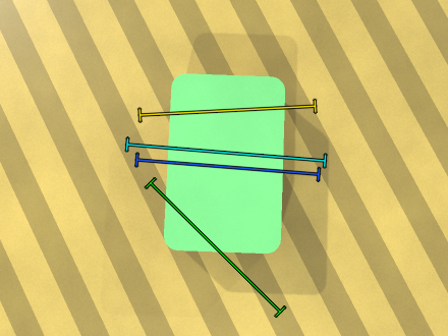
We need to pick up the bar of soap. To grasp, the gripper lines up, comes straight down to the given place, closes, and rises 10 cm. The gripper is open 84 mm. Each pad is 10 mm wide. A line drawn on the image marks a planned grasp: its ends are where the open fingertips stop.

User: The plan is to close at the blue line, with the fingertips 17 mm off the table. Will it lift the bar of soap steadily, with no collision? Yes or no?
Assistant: Yes
